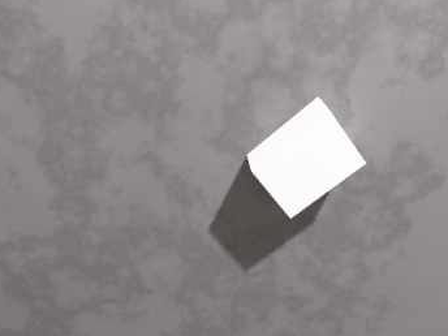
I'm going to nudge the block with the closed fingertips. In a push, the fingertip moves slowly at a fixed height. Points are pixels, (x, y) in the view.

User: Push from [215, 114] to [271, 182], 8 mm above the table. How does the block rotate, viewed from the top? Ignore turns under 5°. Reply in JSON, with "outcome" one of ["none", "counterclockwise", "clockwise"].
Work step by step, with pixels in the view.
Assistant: In the view, it goes mostly down.
The center of mass is at [304, 158].
The push's line passes left of the center of mass.
Pushing down, left of the center of mass, turns it counterclockwise.
Answer: {"outcome": "counterclockwise"}
